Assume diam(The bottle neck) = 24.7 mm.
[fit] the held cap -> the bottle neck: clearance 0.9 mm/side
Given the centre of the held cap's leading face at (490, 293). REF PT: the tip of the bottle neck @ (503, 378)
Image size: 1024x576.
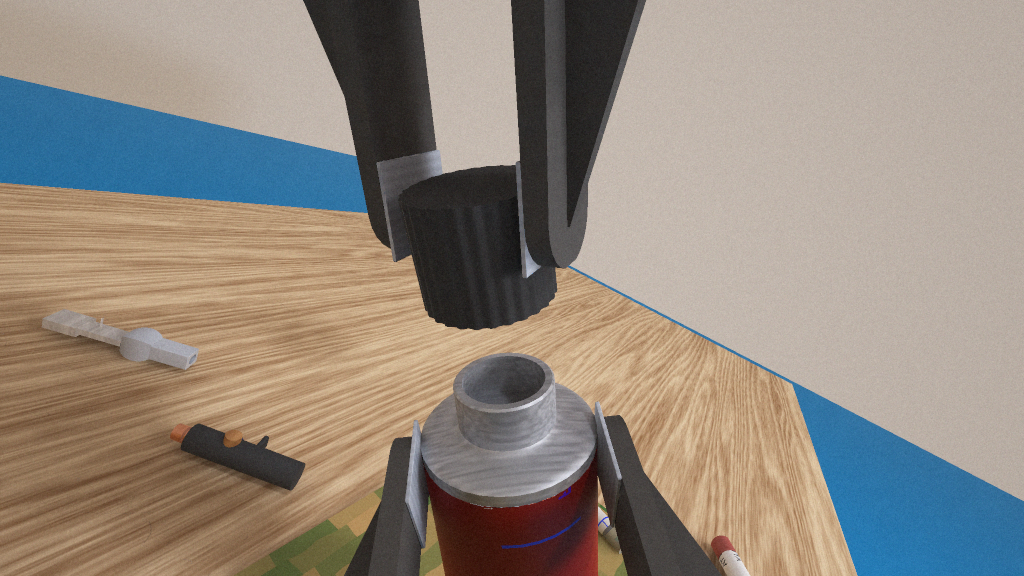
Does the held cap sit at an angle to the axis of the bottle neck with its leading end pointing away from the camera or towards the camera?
away
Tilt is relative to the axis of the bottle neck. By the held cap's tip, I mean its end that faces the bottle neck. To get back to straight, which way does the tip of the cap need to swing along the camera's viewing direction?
Toward the camera
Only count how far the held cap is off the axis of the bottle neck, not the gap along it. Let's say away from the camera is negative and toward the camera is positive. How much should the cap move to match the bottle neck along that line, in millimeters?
+5 mm
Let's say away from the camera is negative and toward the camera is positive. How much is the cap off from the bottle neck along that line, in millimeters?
-5 mm
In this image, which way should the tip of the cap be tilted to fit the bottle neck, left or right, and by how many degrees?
Left, 3 degrees
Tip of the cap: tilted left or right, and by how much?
Right by 3°
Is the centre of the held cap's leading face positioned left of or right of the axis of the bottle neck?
left
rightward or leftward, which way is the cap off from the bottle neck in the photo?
leftward
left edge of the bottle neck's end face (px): (454, 383)
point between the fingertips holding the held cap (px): (480, 254)
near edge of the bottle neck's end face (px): (506, 408)
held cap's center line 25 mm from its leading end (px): (473, 189)
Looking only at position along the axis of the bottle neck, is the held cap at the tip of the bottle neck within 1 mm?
no
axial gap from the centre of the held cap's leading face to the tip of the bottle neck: 21 mm
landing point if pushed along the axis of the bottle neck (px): (498, 367)
